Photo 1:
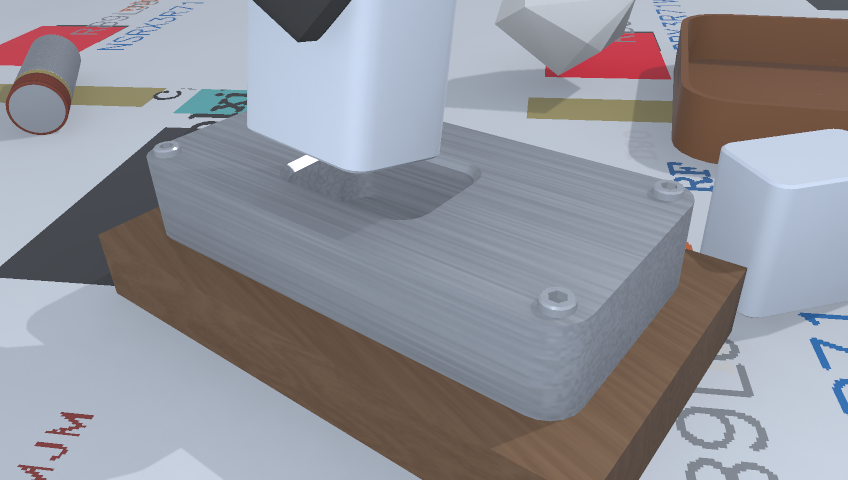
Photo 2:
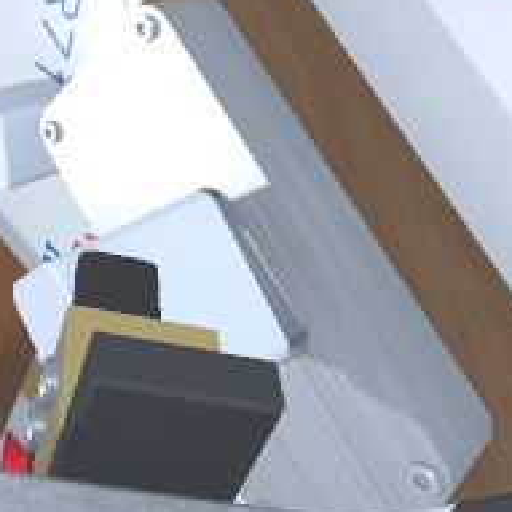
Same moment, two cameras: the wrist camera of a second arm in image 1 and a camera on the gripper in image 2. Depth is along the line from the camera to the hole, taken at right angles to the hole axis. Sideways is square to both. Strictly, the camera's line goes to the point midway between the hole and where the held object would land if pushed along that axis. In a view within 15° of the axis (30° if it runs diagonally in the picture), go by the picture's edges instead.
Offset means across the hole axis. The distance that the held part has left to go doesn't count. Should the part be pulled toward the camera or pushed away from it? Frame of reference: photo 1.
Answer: pushed

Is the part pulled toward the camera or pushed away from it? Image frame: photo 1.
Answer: pulled

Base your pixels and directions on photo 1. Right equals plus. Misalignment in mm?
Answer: -7 mm

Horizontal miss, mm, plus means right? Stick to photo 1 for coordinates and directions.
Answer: -7 mm

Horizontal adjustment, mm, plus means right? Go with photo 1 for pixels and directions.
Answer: 7 mm

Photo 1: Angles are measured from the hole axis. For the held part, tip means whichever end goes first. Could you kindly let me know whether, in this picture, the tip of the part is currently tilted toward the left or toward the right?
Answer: The tip is tilted toward the left.

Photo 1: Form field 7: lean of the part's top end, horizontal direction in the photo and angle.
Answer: Right, 8°

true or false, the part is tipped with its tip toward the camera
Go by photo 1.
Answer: true

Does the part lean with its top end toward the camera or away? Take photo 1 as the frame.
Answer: away

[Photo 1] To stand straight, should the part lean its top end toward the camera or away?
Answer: toward
